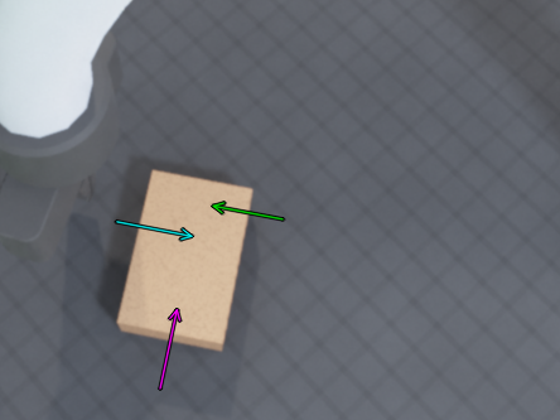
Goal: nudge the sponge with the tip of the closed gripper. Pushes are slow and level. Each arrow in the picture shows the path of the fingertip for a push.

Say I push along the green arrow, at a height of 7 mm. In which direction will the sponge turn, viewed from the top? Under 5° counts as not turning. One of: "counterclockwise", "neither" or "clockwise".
counterclockwise
